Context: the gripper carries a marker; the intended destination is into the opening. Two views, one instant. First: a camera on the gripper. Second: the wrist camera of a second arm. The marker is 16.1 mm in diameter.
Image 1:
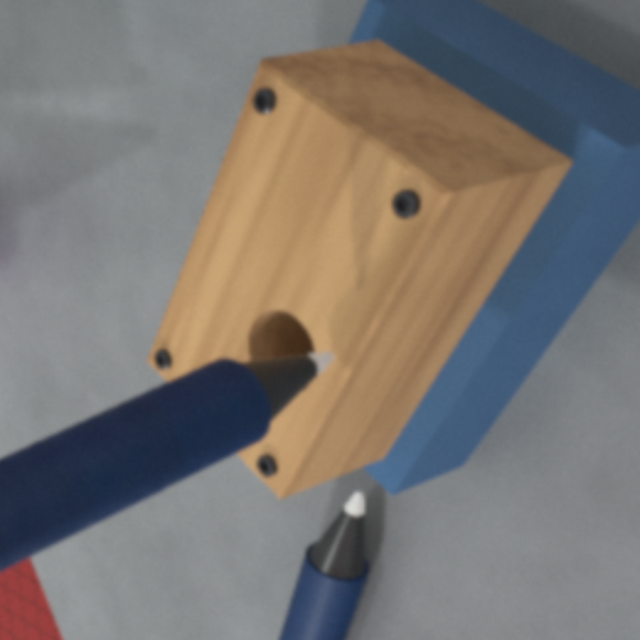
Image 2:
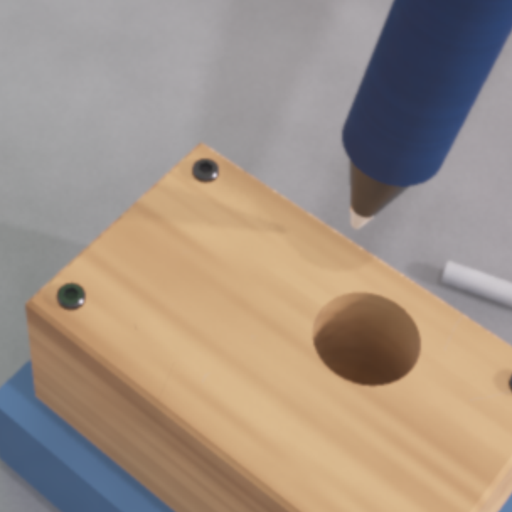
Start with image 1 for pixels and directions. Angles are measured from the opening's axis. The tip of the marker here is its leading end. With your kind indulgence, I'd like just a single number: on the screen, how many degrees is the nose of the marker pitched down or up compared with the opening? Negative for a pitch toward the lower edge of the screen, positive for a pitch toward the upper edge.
+6°
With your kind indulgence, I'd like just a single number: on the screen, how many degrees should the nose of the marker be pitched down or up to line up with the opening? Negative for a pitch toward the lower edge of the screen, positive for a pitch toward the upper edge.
-6°
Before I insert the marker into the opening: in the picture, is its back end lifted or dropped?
Dropped
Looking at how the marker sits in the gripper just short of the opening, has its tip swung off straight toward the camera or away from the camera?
Its tip has swung 4° toward the camera.
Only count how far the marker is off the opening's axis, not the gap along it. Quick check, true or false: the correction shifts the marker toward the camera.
False
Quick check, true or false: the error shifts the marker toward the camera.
True
